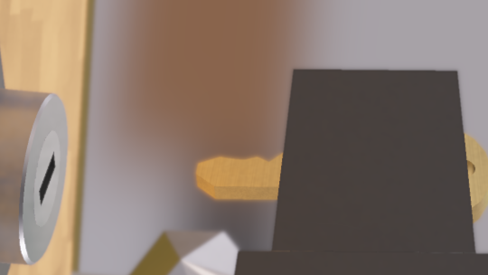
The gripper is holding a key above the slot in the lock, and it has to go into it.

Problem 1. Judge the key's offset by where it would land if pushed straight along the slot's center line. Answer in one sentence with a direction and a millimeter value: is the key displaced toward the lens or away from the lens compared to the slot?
It is displaced 2 mm away from the lens.
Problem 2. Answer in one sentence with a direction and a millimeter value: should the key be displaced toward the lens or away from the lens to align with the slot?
It should be displaced 2 mm toward the lens.
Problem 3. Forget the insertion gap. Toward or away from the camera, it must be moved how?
Toward the camera
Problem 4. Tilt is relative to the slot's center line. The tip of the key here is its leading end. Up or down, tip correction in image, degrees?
Up 4°
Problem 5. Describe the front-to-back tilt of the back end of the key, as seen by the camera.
Leaning toward the camera
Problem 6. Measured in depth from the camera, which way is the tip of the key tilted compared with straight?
Away from the camera
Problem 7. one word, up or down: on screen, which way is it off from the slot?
up
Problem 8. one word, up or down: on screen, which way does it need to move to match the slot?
down
